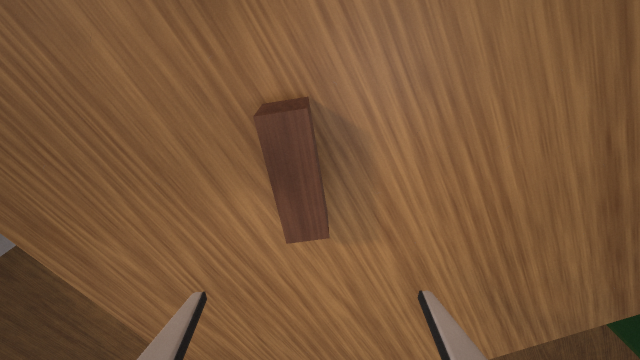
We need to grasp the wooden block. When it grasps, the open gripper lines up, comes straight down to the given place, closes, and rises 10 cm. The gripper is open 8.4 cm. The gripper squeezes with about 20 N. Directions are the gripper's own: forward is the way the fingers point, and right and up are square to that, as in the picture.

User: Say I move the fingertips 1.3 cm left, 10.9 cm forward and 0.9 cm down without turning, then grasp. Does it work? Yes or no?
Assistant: Yes

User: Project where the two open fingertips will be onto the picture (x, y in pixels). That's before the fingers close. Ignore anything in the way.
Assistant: [240, 183] and [352, 183]

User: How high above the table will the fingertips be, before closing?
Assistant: 1.9 cm
